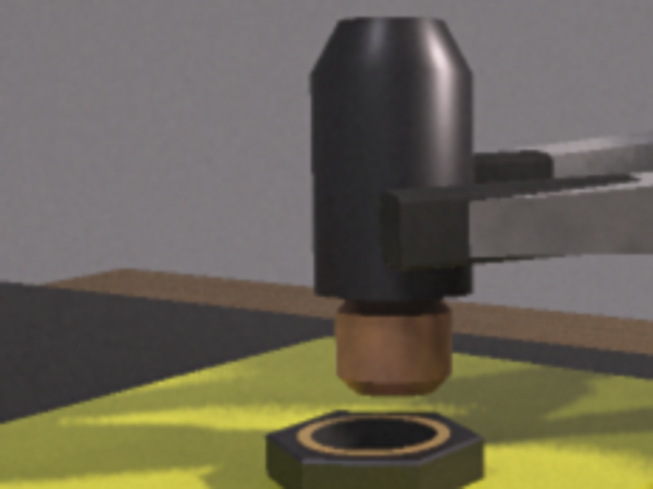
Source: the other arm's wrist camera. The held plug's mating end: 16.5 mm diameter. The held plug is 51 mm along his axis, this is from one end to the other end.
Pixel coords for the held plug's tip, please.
[394, 391]
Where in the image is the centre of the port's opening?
[373, 434]
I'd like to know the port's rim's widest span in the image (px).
127
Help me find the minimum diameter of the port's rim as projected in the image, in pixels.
34
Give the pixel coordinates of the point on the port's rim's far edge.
[374, 418]
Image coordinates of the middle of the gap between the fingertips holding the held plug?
[354, 213]
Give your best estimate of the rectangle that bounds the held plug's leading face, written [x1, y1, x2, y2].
[354, 384, 434, 397]
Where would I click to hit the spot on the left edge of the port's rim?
[310, 435]
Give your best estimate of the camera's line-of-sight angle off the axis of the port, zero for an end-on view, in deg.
74.7
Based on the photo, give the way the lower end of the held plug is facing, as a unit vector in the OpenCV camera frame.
[0.00, 0.98, 0.19]
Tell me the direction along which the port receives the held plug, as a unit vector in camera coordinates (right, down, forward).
[0.01, 0.96, 0.26]
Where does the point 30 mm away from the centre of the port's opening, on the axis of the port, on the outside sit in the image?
[368, 206]
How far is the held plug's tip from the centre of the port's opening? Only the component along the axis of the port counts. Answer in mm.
1.9 mm
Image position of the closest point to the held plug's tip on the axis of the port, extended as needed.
[373, 420]
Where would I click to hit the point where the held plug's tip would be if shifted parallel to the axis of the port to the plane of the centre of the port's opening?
[394, 403]
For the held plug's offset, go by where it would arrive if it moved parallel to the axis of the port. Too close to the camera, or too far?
Too far.
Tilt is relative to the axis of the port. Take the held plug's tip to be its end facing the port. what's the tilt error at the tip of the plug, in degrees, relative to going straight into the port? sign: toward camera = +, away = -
+4.5°
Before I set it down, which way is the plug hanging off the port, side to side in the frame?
Right
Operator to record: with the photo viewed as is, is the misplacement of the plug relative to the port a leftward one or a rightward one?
Rightward
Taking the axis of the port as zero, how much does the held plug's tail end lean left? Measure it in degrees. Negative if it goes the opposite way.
-0.8
